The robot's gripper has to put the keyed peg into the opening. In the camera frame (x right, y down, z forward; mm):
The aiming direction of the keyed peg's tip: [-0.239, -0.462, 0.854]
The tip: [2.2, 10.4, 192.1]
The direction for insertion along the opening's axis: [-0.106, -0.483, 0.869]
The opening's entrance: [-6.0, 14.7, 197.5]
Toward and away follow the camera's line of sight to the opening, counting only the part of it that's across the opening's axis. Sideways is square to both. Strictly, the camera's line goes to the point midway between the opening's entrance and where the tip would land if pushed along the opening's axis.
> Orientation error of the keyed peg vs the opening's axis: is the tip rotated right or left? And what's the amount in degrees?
8 deg left

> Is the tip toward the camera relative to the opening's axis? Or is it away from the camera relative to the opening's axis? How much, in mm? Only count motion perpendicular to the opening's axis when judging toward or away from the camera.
5.2 mm toward

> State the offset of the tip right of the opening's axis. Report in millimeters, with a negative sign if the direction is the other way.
8.7
